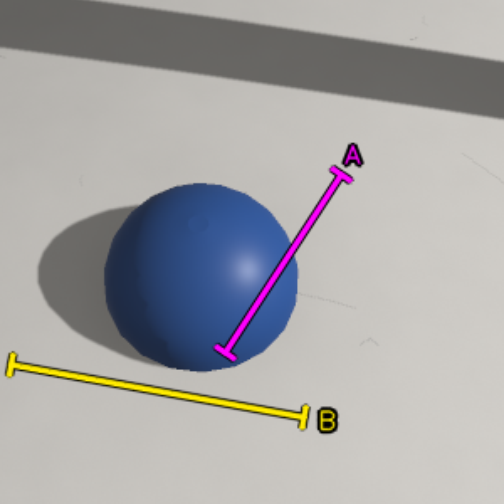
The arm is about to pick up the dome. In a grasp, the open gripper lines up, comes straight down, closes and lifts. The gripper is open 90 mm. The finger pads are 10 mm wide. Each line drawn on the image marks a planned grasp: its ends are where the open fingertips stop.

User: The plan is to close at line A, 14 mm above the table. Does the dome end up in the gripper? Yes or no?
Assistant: No
